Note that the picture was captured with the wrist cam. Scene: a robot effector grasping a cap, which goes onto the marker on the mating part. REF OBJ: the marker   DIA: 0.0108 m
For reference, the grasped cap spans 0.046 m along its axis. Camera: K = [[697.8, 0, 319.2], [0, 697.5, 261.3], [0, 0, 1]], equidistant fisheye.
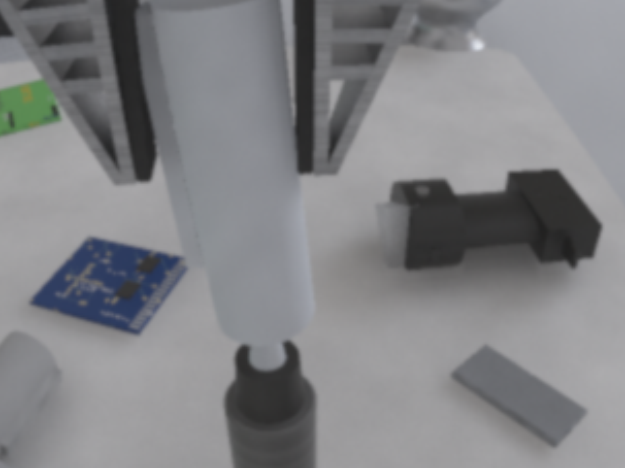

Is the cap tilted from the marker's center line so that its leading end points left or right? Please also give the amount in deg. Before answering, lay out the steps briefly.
Leading end at [265, 312]
30 mm back along its center line: [233, 119]
If it were straight, that would be at [255, 117]
The difference has a component of 21.9 px left
At about 8.72 px/mm, that's 21.9 / 8.72 = 2.5 mm
Its top leans asin(2.5 / 30) = 5° that way, so its leading end points right
Answer: 5 degrees right
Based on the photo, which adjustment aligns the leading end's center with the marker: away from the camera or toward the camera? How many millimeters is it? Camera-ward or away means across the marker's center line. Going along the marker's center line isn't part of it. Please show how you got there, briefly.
Leading end at [265, 312], marker at [265, 327]
Gap along the axis ≈ 2.7 mm
Pushed straight on, it lands at [266, 326]
Its miss has a component of 0.6 px away from the camera
Scale that way ≈ 4.83 px/mm
Offset = 0.6 / 4.83 = 0.1 mm
Answer: 0.1 mm toward
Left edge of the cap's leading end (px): [217, 318]
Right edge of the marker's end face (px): [276, 326]
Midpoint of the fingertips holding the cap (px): [225, 165]
